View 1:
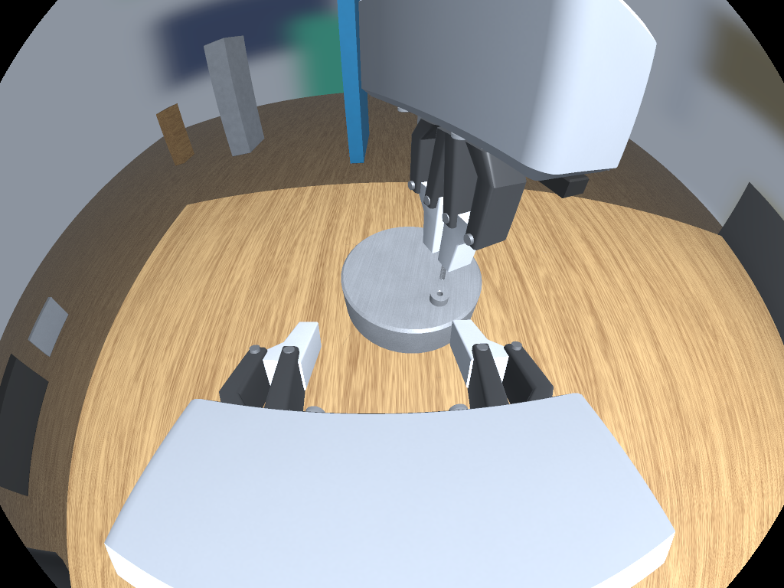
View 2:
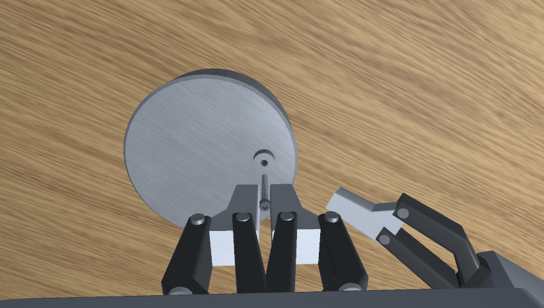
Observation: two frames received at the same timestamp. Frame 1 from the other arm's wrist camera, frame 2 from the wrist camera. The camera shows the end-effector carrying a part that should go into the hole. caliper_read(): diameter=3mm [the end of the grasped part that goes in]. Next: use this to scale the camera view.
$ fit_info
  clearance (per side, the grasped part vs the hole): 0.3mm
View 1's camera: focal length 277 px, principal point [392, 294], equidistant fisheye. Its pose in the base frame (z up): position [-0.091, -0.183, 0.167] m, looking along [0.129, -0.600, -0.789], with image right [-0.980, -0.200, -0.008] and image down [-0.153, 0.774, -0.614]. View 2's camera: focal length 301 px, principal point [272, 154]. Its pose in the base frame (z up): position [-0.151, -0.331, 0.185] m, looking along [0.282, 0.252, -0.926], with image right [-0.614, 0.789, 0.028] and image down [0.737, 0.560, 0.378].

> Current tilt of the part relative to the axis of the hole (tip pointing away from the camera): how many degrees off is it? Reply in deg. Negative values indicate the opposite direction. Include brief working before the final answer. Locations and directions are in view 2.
If it were straight, the part would be seen about 26° from end-on
It's seen about 27° from end-on
Its rear end leans 27 - 26 = 1° farther from the camera, so its tip points closer to the camera
=> -1
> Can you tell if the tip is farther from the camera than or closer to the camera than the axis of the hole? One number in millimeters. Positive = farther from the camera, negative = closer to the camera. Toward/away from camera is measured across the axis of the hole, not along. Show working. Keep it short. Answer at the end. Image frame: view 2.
View 2: tip at [264, 176], hole at [264, 163]
View 1: tip at [442, 278], hole at [439, 293]
Let g be the gap along the axis, d the offset away from view 2's camera, and s the offset to the right in view 2
s ≈ 0.2 mm
In view 2 it looks 6.6 mm out along the axis: 0.41 g + 0.91 d = 6.6
In view 1 it looks 8.6 mm out along the axis: 0.63 g - 0.52 d - 0.58 s = 8.6
Solving: g = 14.4 mm, d = 0.7 mm
=> 0.7
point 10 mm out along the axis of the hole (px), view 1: [442, 282]
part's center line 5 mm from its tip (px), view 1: [443, 272]
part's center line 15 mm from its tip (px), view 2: [264, 191]
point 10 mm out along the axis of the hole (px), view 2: [264, 171]
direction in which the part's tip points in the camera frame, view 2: [-0.03, -0.39, 0.92]
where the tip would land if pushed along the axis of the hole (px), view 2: [264, 164]
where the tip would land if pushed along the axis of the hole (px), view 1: [439, 293]
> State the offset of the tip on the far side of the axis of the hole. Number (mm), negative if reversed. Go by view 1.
-0.6
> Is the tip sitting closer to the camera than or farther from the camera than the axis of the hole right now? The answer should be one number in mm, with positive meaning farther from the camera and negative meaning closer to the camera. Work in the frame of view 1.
-0.6
